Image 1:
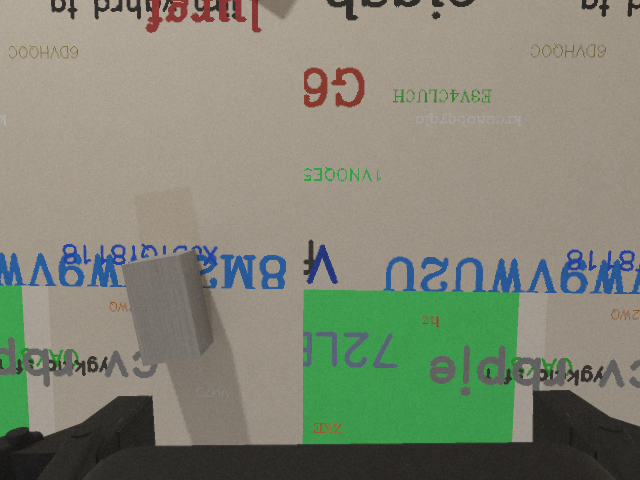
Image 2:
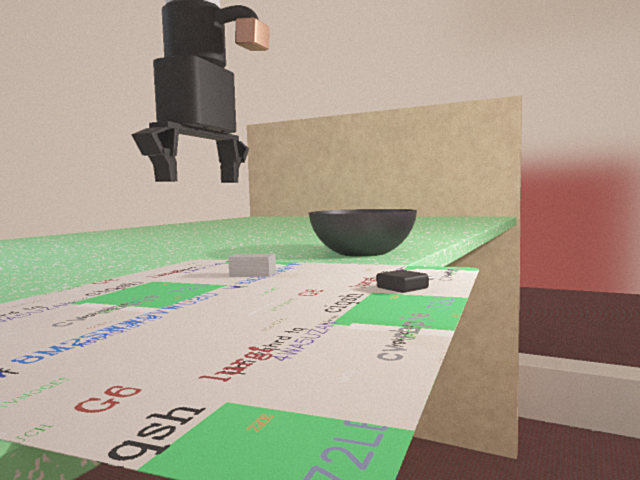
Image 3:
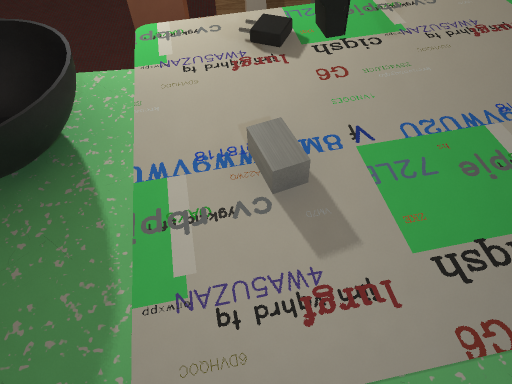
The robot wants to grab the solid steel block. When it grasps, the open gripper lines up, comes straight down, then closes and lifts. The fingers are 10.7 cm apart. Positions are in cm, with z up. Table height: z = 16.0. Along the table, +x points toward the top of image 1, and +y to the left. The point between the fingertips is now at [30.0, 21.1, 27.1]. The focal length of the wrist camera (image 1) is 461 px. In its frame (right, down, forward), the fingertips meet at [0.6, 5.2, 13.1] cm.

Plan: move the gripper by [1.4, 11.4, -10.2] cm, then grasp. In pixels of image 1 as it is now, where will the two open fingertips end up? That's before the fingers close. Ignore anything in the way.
[11, 297] and [218, 292]

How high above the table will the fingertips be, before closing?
0.9 cm

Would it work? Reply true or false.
true
